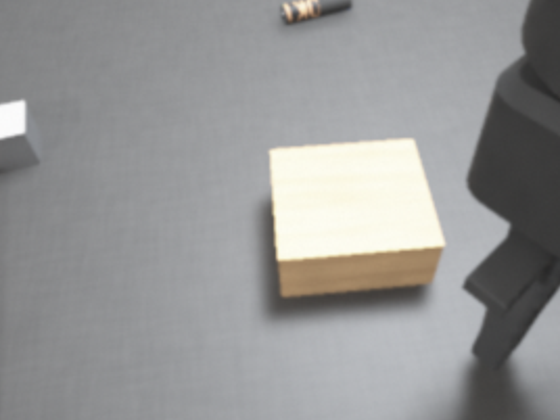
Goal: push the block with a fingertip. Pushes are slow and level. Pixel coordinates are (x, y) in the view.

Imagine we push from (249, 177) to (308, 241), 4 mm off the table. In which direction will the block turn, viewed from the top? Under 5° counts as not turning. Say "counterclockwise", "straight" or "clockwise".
counterclockwise
